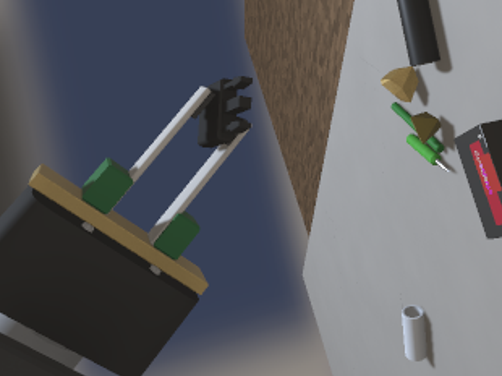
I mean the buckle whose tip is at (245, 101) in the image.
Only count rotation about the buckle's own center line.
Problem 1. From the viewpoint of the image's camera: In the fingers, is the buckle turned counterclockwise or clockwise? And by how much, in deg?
counterclockwise, 30°
